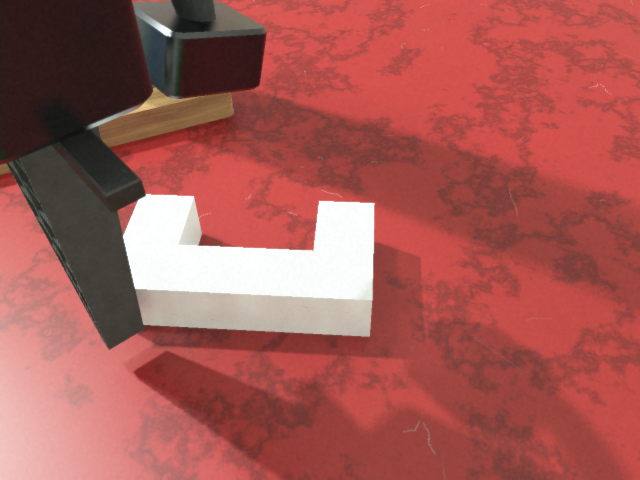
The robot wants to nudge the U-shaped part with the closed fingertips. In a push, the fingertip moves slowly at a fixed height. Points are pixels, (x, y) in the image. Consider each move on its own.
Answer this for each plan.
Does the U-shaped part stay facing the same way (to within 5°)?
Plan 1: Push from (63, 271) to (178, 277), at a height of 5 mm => Yes
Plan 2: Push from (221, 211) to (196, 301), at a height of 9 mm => No
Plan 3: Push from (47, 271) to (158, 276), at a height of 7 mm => Yes
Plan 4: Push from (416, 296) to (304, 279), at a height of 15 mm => Yes
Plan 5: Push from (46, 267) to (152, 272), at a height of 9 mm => Yes
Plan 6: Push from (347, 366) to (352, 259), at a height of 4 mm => No
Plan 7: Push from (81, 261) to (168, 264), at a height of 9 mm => Yes
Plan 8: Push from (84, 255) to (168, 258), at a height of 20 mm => Yes
